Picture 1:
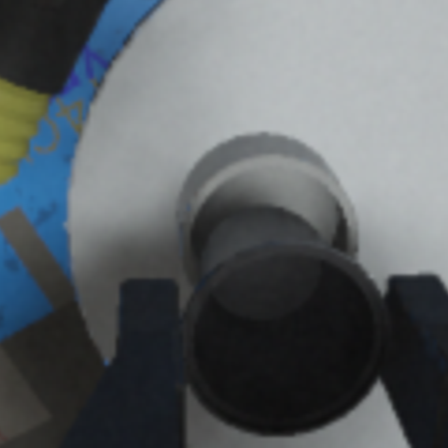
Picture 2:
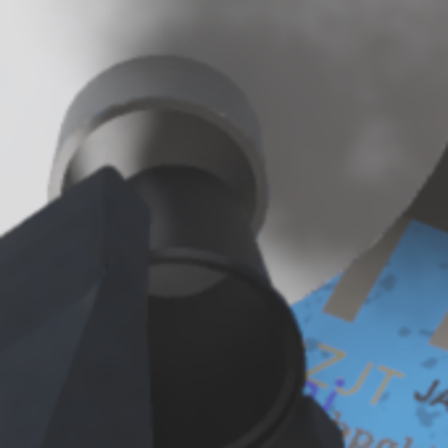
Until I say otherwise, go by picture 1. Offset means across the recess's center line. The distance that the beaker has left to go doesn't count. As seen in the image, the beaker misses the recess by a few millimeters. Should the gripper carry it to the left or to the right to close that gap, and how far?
To the right, 2.7 mm
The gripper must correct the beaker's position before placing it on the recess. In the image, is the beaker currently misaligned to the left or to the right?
To the left
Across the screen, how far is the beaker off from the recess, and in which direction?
2.7 mm to the left
